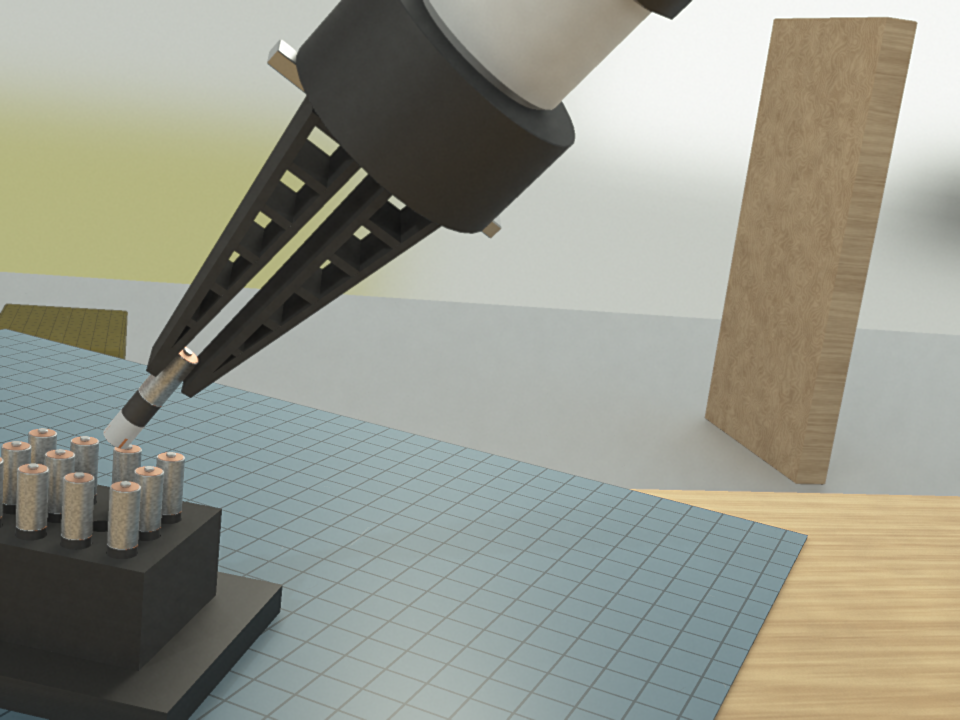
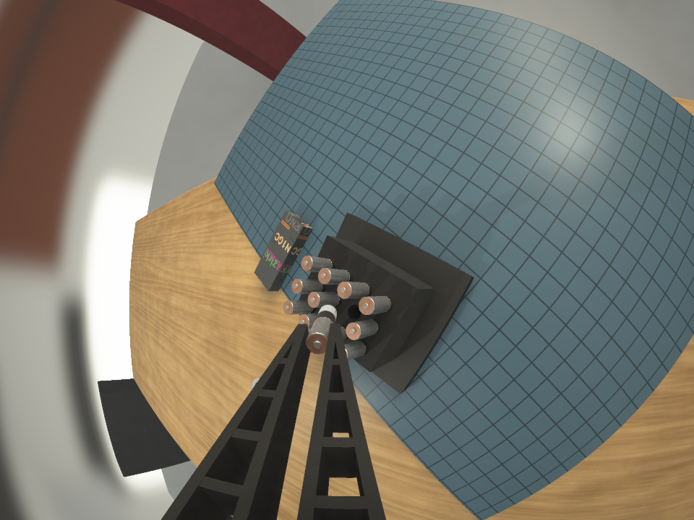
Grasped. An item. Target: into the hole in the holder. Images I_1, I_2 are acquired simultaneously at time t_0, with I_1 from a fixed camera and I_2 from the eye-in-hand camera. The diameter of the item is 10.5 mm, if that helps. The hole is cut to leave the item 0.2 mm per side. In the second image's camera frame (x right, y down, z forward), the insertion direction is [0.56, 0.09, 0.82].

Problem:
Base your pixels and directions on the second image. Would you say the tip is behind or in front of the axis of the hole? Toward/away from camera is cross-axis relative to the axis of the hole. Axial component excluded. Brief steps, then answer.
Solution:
The second image: tip at (328, 313), hole at (354, 312)
The first image: tip at (115, 439), hole at (101, 526)
Let g be the gap along the axis, d the offset away from the second image's camera, and s the offset downward in the second image
s ≈ -1.3 mm
In the second image it looks 15.1 mm out along the axis: 0.55 g + 0.84 d + 0.01 s = 15.1
In the first image it looks 31.6 mm out along the axis: 0.92 g - 0.07 d - 0.38 s = 31.6
Solving: g = 33.5 mm, d = -3.9 mm
So: in front
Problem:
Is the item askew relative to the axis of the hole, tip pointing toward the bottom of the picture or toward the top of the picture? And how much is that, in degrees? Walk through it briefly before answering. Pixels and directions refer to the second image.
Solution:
Tip at (328, 313)
30 mm back along its center line: (321, 332)
If it were straight, that would be at (291, 316)
The difference has a component of 18.1 px toward the bottom of the picture
At about 2.03 px/mm, that's 18.1 / 2.03 = 8.9 mm
Its tail end leans asin(8.9 / 30) = 17° that way, so its tip points toward the top of the picture
So: up, 17°
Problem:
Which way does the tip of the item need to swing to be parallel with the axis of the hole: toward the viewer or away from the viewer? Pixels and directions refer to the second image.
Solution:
toward
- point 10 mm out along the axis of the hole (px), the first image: (102, 501)
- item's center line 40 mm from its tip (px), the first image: (180, 361)
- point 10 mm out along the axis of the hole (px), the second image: (345, 313)
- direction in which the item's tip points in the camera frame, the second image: [0.04, -0.12, 0.99]
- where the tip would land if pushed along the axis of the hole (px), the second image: (358, 309)
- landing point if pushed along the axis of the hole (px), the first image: (111, 524)
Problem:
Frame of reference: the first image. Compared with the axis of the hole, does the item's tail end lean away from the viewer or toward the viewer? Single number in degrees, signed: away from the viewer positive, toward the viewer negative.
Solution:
-14
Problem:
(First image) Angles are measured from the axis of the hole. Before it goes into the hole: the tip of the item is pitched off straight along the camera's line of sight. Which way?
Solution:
Away from the lens
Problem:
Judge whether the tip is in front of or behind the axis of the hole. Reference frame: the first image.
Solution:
behind
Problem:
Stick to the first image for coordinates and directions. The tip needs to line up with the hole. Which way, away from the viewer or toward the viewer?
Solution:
toward
